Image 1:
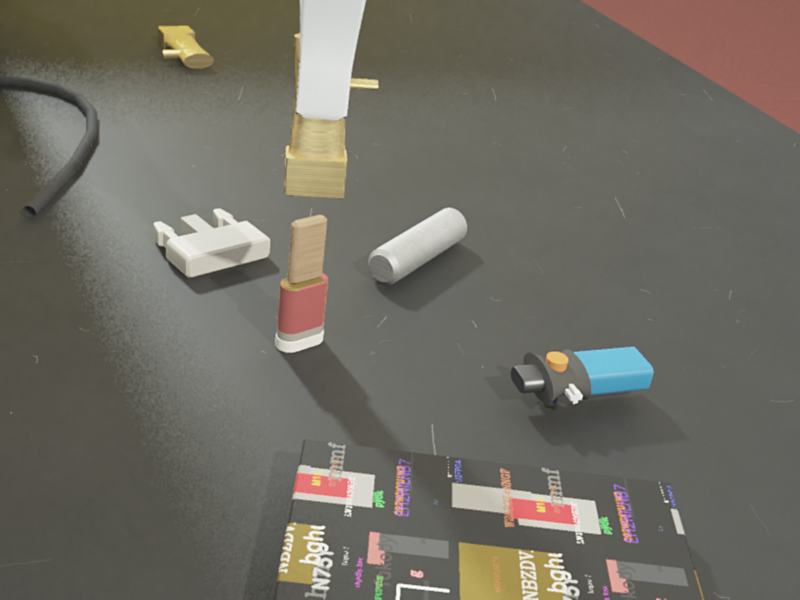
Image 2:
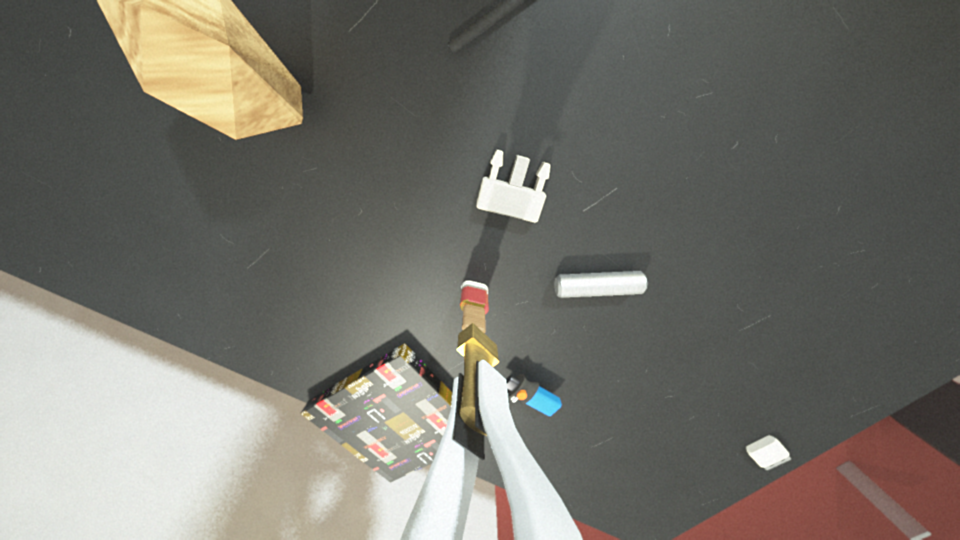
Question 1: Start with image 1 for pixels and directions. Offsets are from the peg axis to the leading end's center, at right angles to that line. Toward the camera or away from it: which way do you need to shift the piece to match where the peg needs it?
Toward
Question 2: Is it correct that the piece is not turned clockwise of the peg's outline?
No
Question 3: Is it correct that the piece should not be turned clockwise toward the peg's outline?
Yes
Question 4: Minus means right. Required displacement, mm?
0.7 mm
